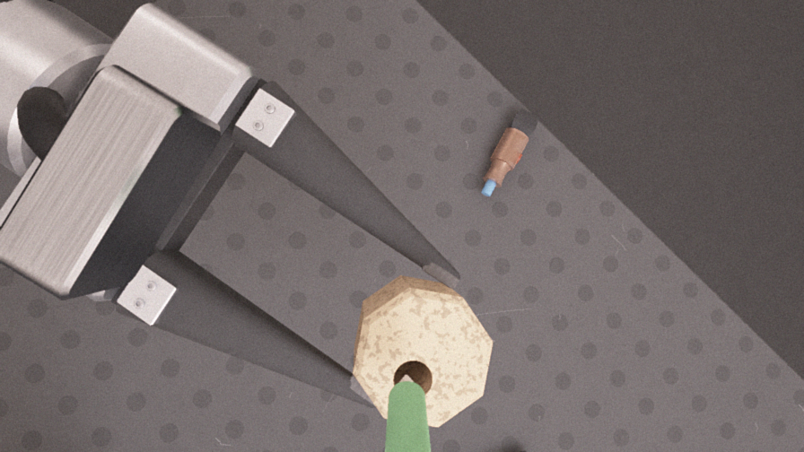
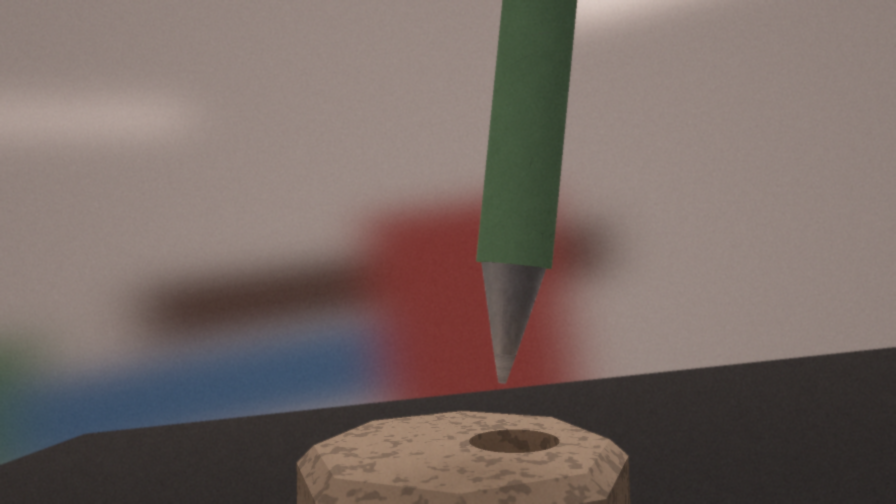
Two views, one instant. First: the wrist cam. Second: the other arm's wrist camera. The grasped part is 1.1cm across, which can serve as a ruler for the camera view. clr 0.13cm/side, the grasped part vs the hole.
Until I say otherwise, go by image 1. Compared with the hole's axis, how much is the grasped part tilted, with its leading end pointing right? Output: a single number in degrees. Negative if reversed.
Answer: 6
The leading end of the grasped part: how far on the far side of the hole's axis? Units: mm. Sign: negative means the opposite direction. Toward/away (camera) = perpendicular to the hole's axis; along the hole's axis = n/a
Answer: -5
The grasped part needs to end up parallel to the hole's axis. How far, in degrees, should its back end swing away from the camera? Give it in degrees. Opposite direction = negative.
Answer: -4
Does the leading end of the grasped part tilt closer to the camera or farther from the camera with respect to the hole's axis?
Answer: closer
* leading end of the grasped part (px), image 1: [406, 376]
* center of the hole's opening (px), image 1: [413, 380]
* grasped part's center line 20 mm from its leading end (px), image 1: [406, 403]
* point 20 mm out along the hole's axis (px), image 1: [419, 399]
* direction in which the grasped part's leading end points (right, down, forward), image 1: [0.00, -0.12, 0.99]
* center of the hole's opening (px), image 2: [514, 440]
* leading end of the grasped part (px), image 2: [502, 382]
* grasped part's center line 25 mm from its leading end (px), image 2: [519, 210]
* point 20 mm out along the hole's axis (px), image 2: [509, 307]
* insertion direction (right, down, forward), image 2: [0.03, 1.00, -0.05]
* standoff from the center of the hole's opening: 9 mm
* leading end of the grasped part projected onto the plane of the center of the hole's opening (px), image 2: [504, 449]
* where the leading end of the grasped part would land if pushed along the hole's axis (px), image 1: [404, 368]
